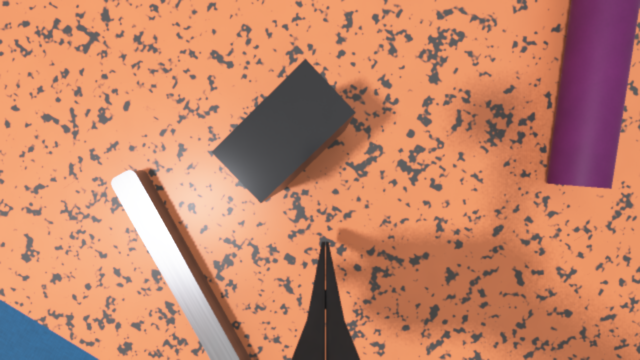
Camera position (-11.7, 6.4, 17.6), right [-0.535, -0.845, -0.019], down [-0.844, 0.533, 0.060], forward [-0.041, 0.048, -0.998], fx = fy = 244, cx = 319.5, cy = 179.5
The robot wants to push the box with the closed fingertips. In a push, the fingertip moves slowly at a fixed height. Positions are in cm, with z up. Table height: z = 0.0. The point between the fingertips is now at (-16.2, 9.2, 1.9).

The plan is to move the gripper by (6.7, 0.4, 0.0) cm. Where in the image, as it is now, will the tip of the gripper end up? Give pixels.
(264, 163)

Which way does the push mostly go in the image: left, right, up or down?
up

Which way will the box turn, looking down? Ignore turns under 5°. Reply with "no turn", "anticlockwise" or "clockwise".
clockwise
